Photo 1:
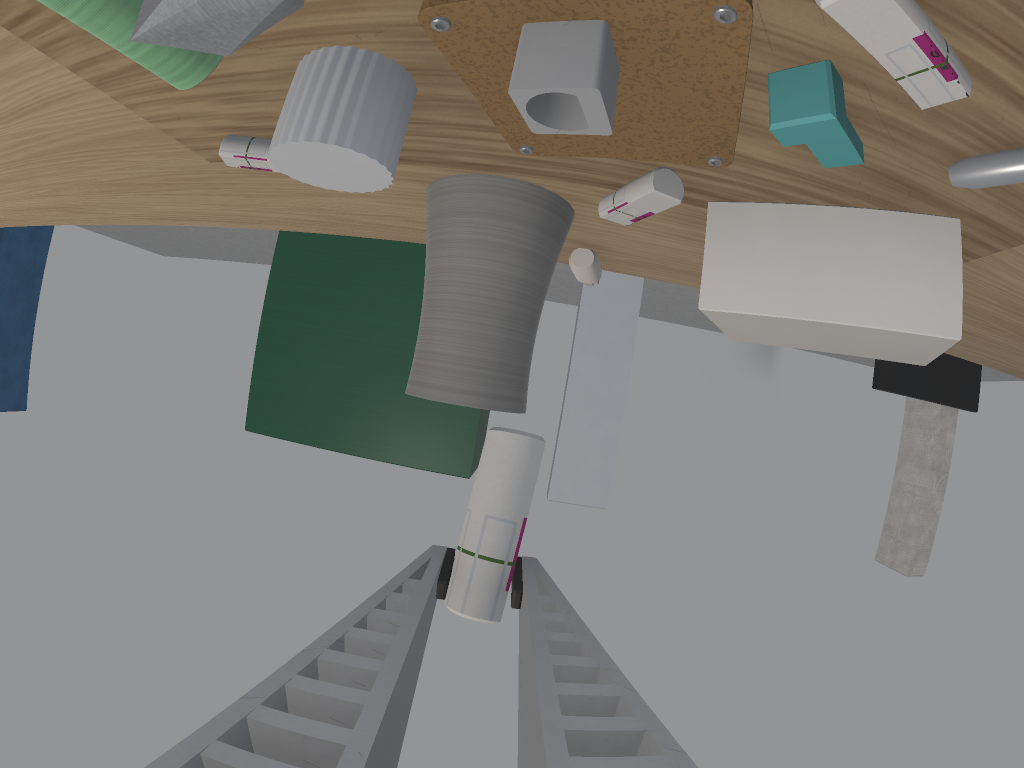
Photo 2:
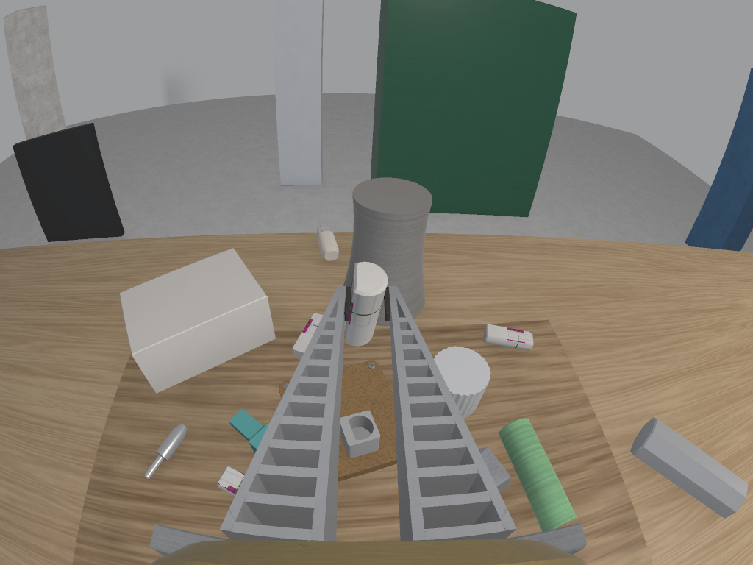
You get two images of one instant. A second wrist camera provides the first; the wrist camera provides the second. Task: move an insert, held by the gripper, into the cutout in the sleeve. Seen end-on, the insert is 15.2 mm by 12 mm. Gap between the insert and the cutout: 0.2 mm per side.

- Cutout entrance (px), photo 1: (562, 112)
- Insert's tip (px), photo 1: (523, 435)
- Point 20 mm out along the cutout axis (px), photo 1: (548, 197)
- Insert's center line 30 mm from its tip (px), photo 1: (488, 573)
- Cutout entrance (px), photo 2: (359, 427)
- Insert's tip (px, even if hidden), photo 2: (355, 331)
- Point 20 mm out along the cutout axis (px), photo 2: (360, 410)
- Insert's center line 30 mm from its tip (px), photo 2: (363, 291)
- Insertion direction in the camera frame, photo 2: [-0.06, 0.76, 0.65]
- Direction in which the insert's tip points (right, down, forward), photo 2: [-0.14, 0.59, 0.79]
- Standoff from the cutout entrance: 67.8 mm
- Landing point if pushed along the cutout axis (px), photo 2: (354, 409)
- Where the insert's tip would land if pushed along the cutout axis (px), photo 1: (571, 140)

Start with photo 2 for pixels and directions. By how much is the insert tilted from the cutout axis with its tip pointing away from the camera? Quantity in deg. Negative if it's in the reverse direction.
12

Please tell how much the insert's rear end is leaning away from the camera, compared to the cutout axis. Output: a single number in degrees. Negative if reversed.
-12

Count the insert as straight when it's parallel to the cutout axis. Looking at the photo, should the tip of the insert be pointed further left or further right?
It should be pointed further right.

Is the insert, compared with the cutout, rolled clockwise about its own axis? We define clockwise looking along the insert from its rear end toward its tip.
Yes

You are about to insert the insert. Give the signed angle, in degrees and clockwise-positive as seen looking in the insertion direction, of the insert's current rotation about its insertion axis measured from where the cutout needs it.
+20°

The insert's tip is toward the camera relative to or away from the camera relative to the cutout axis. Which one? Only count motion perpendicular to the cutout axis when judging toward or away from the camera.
Away

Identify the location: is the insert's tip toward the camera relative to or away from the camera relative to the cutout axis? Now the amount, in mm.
Away, 11.8 mm
